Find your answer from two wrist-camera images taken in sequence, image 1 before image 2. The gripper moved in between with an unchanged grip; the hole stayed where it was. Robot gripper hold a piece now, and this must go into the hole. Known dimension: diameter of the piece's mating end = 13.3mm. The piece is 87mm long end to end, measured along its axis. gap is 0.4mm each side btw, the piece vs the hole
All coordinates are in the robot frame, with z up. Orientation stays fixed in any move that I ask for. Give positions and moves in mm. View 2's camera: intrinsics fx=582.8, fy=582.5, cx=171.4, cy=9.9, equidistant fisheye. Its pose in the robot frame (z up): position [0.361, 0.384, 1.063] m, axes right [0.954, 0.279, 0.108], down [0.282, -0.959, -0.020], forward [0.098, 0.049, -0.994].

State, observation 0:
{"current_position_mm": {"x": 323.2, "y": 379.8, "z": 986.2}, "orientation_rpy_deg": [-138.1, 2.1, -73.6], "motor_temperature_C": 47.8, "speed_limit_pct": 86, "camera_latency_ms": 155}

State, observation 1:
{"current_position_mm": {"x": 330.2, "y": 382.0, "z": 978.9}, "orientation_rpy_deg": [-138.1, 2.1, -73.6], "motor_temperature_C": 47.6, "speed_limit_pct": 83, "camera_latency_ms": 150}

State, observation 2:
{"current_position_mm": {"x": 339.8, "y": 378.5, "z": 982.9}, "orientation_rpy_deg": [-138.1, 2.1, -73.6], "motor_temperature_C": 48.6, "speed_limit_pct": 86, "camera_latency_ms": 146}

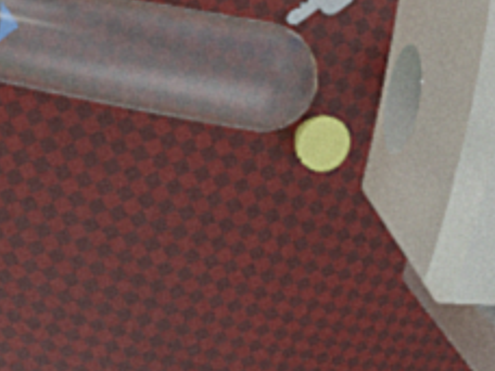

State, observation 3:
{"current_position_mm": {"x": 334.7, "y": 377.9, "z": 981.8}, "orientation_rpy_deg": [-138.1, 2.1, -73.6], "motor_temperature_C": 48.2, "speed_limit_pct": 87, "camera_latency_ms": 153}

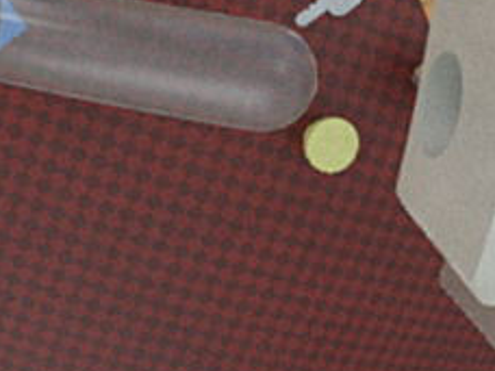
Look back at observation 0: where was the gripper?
{"x": 323.2, "y": 379.8, "z": 986.2}
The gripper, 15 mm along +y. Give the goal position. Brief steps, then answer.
Now at {"x": 334.7, "y": 377.9, "z": 981.8}
Move by {"x": 0.0, "y": 15.0, "z": 0.0}
x: 334.7 + 0.0 = 334.7
y: 377.9 + 15.0 = 392.9
z: 981.8 + 0.0 = 981.8
Answer: {"x": 334.7, "y": 392.9, "z": 981.8}
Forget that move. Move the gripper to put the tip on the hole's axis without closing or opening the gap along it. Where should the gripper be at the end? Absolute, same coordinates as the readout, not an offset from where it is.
{"x": 334.7, "y": 377.9, "z": 981.7}
